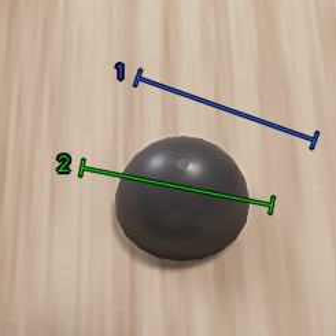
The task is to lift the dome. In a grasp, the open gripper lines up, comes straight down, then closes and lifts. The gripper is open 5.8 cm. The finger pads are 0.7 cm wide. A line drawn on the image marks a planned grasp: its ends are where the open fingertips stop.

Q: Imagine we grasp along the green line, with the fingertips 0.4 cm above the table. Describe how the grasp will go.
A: It's held firmly, and lifts cleanly.
